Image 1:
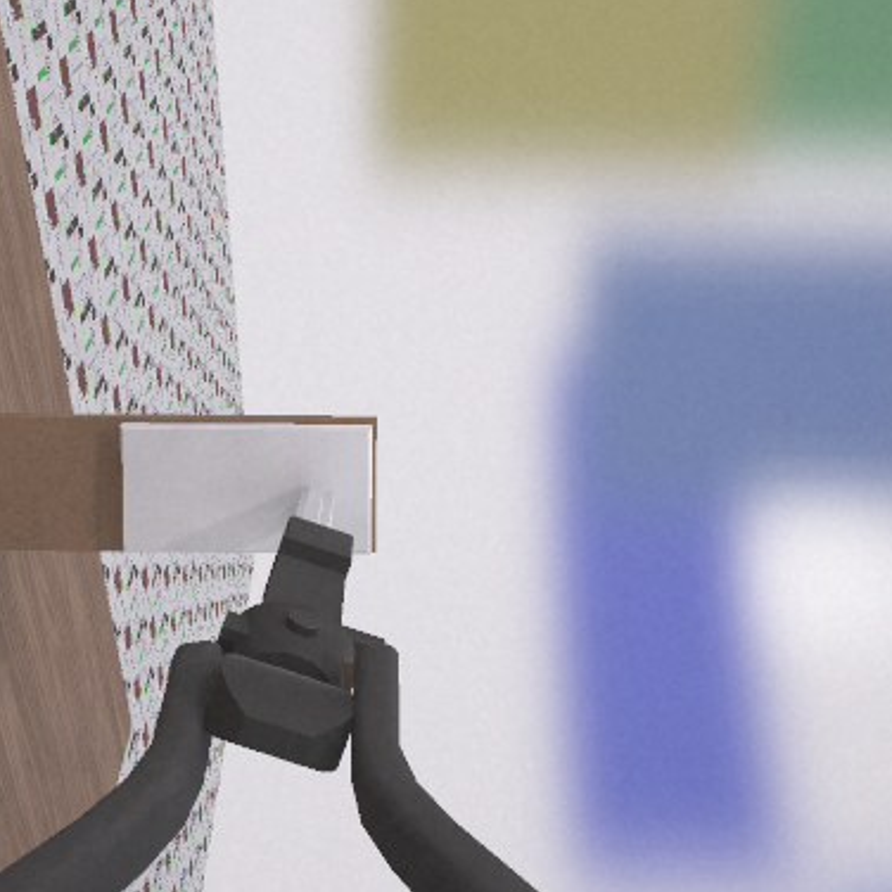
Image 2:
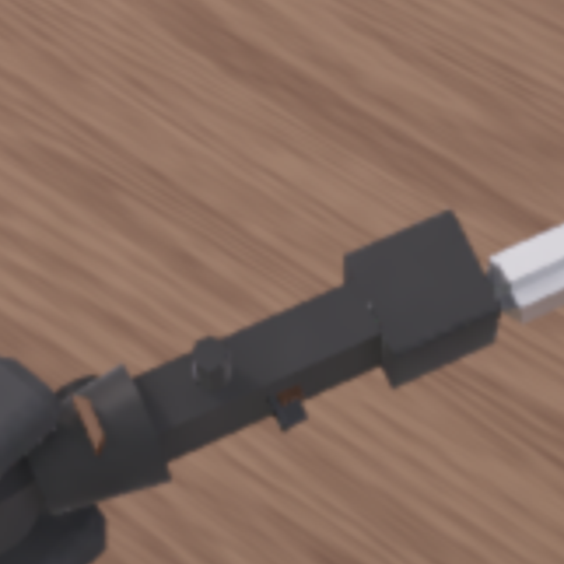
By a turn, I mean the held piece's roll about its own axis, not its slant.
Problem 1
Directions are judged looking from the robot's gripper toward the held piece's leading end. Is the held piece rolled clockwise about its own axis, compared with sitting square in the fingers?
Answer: yes
